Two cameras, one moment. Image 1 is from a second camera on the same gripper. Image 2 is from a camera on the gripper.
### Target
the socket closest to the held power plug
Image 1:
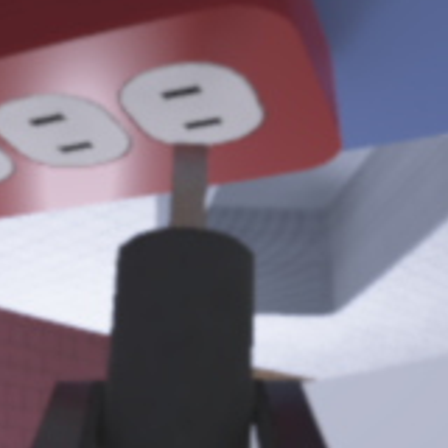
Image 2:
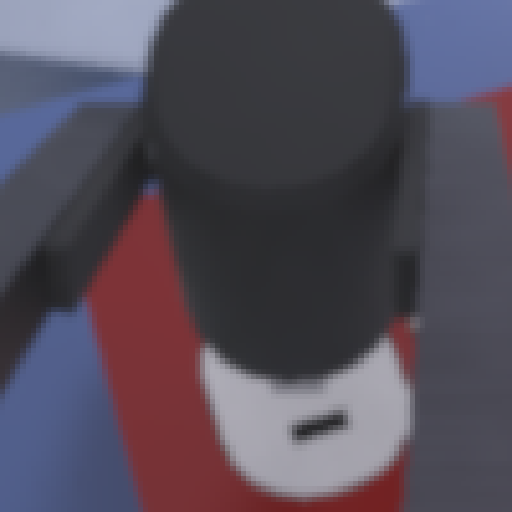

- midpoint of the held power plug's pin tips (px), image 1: (190, 159)
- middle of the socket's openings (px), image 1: (192, 108)
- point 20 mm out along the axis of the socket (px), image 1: (194, 204)
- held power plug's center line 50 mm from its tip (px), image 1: (177, 428)
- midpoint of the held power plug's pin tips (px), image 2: (301, 342)
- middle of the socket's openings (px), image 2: (304, 384)
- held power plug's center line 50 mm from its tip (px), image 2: (279, 122)
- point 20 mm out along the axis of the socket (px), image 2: (287, 315)
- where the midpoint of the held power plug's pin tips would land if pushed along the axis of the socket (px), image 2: (309, 377)
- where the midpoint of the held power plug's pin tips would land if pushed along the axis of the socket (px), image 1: (189, 111)

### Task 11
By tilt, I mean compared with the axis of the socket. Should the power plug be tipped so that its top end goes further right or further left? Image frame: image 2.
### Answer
left

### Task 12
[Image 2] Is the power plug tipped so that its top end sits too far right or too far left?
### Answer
right

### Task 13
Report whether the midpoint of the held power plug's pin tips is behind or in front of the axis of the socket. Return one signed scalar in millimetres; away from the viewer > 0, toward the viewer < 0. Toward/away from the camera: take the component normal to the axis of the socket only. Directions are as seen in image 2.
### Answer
+0.8

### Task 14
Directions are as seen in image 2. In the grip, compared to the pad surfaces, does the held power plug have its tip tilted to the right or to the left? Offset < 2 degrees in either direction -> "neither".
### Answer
left

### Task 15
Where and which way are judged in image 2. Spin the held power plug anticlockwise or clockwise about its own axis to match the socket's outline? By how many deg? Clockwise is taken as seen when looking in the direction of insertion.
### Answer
anticlockwise, 20 degrees

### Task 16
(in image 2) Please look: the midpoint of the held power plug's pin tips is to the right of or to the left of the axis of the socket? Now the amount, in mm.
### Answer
right, 0.8 mm

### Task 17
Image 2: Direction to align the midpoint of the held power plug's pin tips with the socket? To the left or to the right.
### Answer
left
